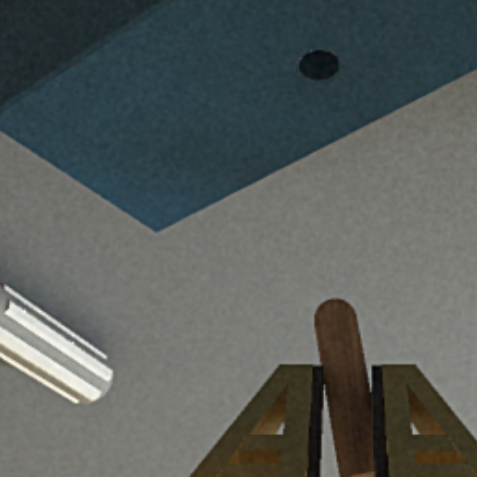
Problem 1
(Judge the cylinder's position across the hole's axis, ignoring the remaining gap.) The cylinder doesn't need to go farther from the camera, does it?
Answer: No, it doesn't.
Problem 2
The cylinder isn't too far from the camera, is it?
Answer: Yes, it is.
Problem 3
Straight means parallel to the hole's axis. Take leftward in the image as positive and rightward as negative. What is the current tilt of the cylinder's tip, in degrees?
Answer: 5°
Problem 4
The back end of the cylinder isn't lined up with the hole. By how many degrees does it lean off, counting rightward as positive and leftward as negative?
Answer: +5°
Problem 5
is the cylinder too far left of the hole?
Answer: yes
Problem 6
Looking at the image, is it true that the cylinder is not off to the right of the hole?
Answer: Yes
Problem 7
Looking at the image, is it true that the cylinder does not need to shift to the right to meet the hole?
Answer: No
